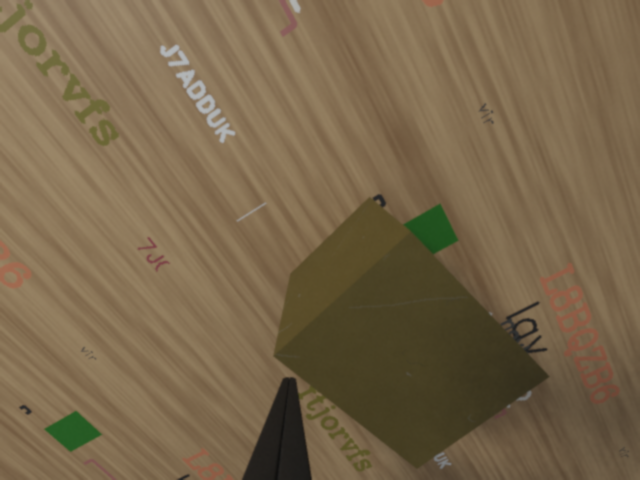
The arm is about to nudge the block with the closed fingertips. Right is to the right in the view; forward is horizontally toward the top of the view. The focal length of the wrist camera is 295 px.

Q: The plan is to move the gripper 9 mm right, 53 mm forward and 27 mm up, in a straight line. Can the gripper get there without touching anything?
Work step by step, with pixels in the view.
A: Path of the gripper's tip: (289, 380) to (308, 301)
Height above the table: 24 mm to 51 mm
After 29 mm, a finger hits the block at (313, 387).
Answer: No

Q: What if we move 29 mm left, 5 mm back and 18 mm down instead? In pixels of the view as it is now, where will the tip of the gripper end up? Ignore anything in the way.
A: (235, 362)

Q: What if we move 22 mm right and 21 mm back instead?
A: (339, 417)

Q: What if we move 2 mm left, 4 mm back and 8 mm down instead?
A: (287, 375)
